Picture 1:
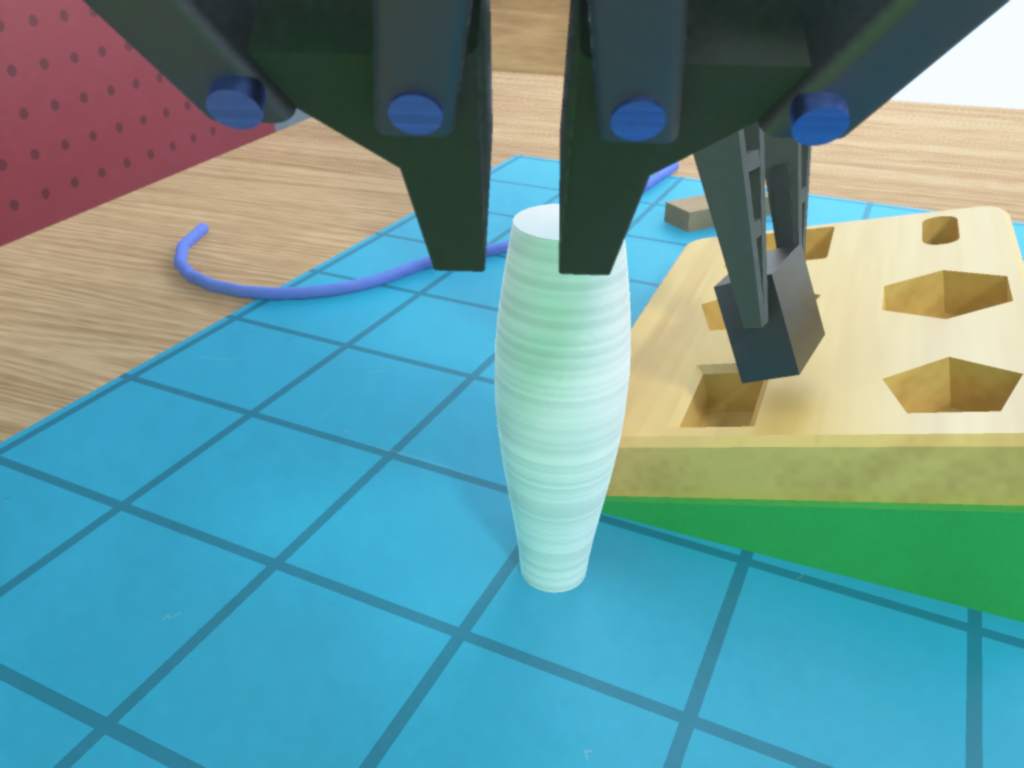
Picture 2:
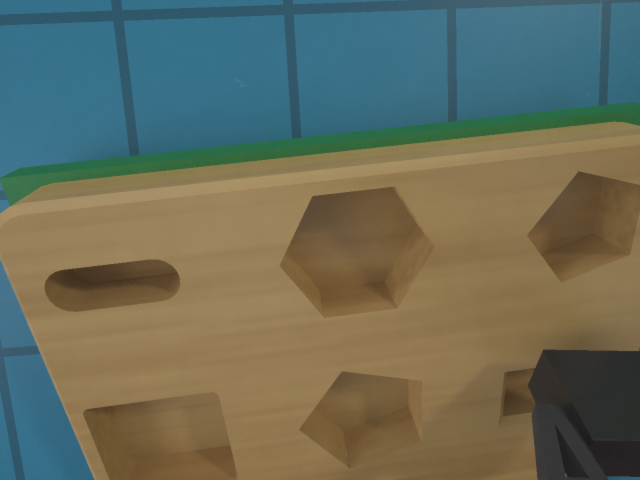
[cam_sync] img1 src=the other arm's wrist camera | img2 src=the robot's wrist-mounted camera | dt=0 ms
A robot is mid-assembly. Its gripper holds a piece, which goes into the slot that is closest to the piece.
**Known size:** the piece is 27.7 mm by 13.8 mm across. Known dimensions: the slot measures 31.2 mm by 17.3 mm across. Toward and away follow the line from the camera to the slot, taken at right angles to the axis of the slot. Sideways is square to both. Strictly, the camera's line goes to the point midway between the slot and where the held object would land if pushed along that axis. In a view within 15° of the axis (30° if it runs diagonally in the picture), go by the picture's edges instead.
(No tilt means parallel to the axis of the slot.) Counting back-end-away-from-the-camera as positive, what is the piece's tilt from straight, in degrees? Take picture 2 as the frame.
3.5 degrees
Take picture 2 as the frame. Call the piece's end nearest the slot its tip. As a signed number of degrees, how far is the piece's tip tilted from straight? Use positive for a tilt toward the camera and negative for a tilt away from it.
+3.5°
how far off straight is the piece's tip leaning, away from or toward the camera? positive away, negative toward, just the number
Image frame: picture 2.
-3.5°
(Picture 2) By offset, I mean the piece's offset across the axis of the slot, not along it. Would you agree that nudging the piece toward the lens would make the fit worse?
Yes
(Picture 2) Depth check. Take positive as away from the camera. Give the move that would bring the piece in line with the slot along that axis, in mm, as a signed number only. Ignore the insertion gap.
+13.1
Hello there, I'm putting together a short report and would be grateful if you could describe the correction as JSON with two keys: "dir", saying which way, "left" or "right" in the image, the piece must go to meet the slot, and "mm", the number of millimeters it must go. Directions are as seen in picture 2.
{"dir": "left", "mm": 9.9}
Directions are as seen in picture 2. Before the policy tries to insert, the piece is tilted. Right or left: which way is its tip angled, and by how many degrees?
Right, 10.6 degrees
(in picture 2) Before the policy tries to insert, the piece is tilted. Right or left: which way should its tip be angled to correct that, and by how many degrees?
Left, 10.6 degrees
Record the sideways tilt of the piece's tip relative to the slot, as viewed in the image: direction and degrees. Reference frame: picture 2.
Right, 10.6°
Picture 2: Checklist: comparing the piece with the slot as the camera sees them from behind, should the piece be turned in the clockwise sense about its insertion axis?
No
